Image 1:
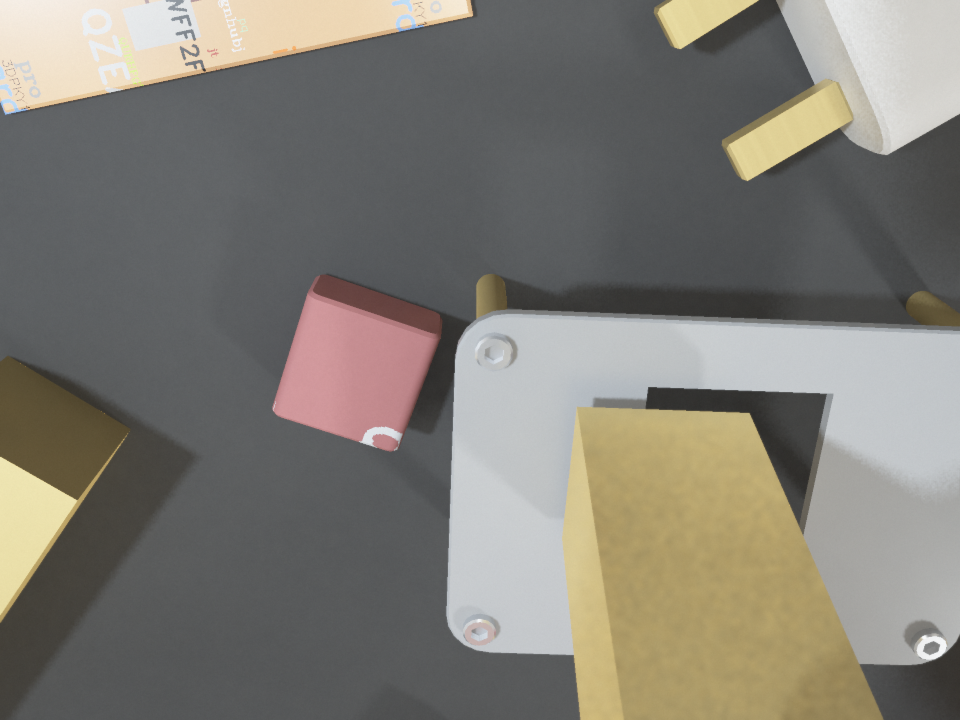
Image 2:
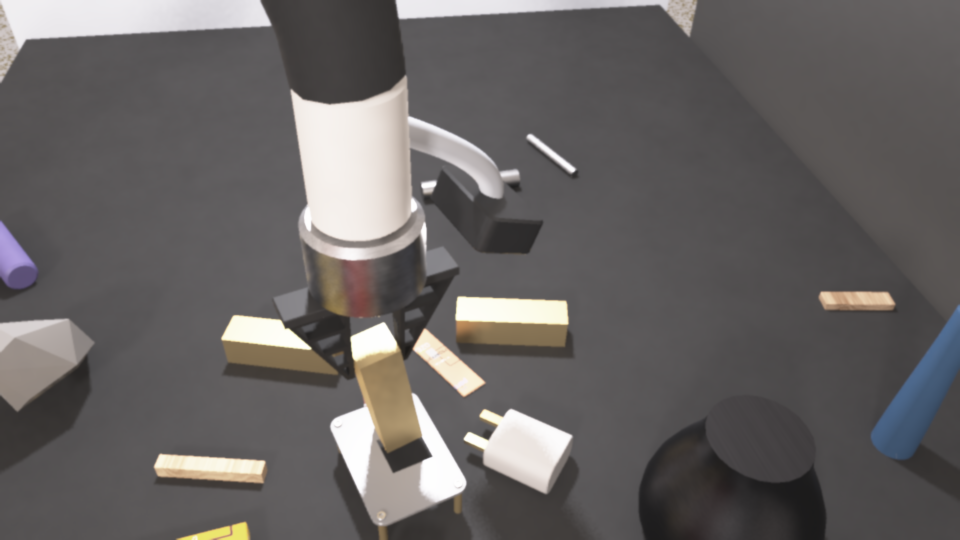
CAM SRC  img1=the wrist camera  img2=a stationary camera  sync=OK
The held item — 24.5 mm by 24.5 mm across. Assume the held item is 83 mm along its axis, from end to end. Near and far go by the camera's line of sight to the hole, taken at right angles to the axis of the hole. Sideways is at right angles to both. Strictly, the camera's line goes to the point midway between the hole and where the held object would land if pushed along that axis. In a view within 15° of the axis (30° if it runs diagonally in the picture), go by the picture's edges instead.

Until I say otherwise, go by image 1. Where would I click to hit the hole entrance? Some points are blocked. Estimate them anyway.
[727, 471]
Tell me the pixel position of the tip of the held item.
[651, 478]
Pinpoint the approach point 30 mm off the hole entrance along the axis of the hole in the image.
[789, 595]
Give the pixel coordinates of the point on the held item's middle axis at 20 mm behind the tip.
[675, 574]
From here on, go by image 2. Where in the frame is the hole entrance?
[404, 448]
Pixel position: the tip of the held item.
[397, 430]
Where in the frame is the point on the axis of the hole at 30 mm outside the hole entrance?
[402, 418]
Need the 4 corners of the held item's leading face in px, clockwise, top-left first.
[372, 424], [407, 408], [423, 435], [387, 453]
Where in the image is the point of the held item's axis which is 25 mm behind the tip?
[390, 407]
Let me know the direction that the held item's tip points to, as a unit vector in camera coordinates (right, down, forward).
[0.10, 0.71, 0.70]
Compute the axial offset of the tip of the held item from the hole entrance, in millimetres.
4
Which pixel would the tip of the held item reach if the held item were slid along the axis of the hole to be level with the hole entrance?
[397, 433]
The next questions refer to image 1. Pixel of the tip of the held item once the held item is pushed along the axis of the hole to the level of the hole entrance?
[647, 466]
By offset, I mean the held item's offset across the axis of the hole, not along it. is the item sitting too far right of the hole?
no
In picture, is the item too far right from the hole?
No
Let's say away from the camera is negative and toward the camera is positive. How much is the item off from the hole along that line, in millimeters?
+6 mm
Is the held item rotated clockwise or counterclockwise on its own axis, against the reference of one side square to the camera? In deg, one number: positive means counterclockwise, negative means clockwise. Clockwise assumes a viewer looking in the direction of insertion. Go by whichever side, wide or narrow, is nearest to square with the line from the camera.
-19
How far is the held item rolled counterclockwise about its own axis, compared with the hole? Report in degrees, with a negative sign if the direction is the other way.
0
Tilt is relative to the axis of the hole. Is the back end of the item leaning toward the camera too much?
No
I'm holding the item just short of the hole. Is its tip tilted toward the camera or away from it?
Toward the camera.
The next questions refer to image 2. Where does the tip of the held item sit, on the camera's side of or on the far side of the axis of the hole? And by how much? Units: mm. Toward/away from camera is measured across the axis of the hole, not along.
12 mm to the far side
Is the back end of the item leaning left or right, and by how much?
Left, 7°
